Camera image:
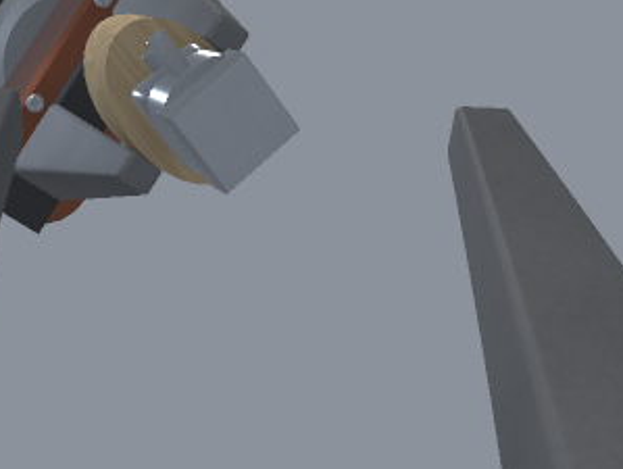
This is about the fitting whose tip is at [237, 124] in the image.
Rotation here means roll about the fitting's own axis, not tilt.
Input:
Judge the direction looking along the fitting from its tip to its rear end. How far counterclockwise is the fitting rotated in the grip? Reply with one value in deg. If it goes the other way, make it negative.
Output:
-18
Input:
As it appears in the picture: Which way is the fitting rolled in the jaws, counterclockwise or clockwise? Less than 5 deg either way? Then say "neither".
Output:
clockwise
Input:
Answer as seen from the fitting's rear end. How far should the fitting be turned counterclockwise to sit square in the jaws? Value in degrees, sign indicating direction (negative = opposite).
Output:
-18
